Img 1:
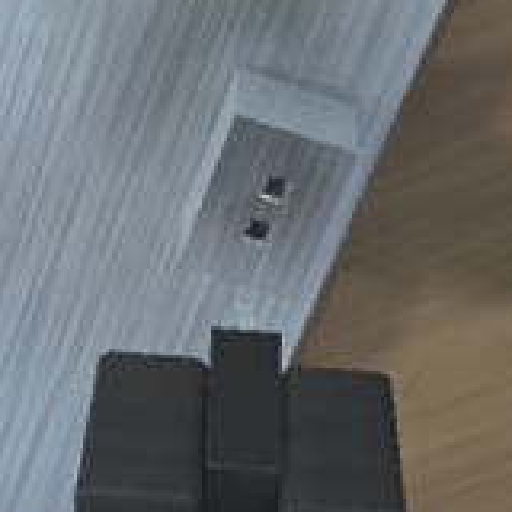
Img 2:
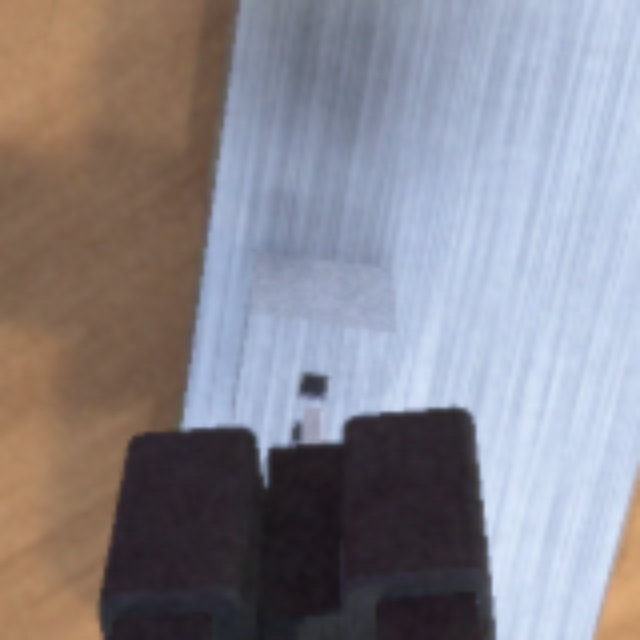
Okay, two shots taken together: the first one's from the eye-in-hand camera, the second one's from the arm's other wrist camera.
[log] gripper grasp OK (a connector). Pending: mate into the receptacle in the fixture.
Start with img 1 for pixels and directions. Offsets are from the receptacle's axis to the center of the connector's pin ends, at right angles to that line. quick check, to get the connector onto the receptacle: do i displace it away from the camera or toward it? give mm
toward the camera, 6 mm
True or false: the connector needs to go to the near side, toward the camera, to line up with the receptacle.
True
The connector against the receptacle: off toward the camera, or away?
away
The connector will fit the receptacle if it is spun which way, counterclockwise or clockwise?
clockwise
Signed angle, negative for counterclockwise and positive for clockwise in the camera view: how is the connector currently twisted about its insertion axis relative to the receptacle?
-15°
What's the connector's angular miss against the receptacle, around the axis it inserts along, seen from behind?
15 degrees counterclockwise
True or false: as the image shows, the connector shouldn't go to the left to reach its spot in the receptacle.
True
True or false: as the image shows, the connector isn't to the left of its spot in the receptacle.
False
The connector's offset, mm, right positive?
-2 mm
